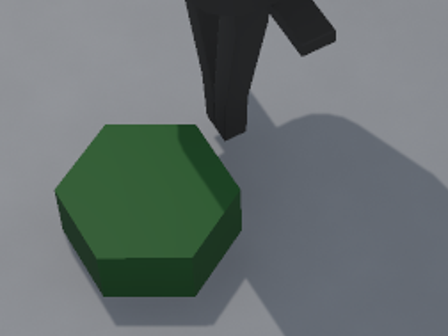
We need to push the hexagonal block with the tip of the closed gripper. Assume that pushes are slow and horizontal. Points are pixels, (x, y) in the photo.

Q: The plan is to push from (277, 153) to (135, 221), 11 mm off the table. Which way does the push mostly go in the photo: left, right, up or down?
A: left

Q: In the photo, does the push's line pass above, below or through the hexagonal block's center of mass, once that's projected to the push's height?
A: Through it

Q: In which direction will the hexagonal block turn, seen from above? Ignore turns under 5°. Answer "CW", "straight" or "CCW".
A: straight
